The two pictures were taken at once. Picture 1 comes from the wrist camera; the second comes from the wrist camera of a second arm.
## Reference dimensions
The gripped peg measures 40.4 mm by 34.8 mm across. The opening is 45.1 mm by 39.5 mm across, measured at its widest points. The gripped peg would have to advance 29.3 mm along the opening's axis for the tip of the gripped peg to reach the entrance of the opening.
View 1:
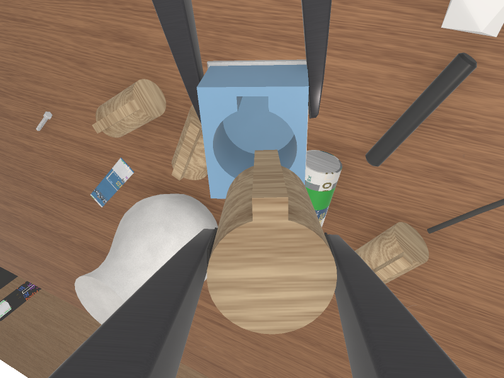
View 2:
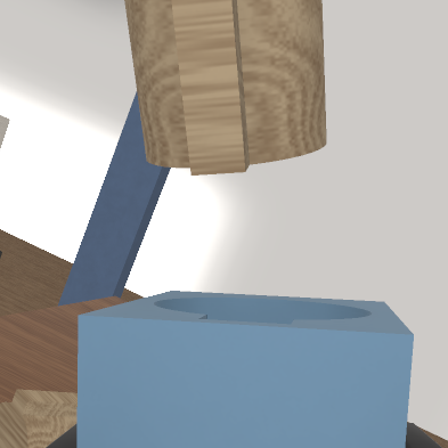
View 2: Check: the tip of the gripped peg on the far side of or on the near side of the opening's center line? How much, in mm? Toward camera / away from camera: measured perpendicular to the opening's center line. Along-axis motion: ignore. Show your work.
View 2: tip at (235, 149), opening at (262, 307)
View 1: tip at (267, 204), opening at (254, 148)
Let g be the gap along the axis, d the offset away from view 2's camera, and s the offset to the right in view 2
s ≈ -6.2 mm
In view 2 it looks 30.1 mm out along the axis: 1.0 g + 0.09 d = 30.1
In view 1 it looks 21.8 mm out along the axis: 0.48 g + 0.83 d + 0.28 s = 21.8
Solving: g = 29.1 mm, d = 11.6 mm
So: Far side, 11.6 mm
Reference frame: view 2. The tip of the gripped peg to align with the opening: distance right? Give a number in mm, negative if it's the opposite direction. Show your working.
Tip at (235, 149), opening at (262, 307)
Gap along the axis ≈ 29.3 mm
Pushed straight in, it lands at (229, 300)
Its miss has a component of 32.6 px left
Scale that way ≈ 5.24 px/mm
Offset = 32.6 / 5.24 = 6.2 mm
So: 6.2
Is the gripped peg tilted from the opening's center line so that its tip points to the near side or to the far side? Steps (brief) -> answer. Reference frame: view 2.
If it were straight, the gripped peg would be seen about 97° from end-on
It's seen about 81° from end-on
Its rear end leans 97 - 81 = 16° to the near side, so its tip points to the far side
So: Far side
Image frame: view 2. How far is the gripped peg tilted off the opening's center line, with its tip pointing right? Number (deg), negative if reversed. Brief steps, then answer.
Tip at (235, 149)
20 mm back along its center line: (226, 36)
If it were straight, that would be at (240, 40)
The difference has a component of 13.2 px left
At about 5.4 px/mm, that's 13.2 / 5.4 = 2.4 mm
Its rear end leans asin(2.4 / 20) = 7° that way, so its tip points right
So: 7
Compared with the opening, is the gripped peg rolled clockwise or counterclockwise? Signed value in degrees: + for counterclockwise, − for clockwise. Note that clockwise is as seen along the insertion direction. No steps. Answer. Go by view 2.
0
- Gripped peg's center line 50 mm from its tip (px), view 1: (270, 260)
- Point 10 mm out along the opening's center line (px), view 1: (252, 159)
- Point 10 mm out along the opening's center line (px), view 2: (264, 251)
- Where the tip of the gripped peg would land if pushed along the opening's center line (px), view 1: (271, 167)
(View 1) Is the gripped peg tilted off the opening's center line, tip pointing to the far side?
Yes
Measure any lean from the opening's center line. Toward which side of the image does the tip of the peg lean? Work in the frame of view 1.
Left
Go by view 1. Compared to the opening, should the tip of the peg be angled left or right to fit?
Right.
